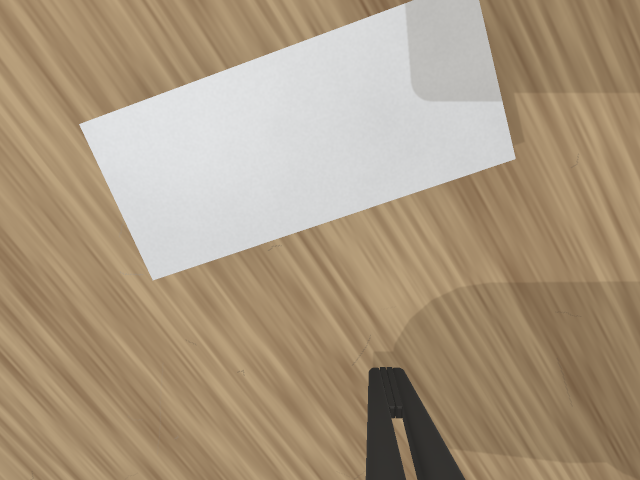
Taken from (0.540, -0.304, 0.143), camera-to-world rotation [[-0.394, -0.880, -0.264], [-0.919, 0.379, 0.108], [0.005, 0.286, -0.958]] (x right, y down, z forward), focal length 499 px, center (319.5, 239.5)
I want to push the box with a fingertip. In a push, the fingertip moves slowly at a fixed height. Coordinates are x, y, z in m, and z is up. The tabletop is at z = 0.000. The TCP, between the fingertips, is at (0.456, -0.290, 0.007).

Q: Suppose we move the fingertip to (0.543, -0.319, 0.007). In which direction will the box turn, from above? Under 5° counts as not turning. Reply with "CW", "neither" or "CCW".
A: CCW
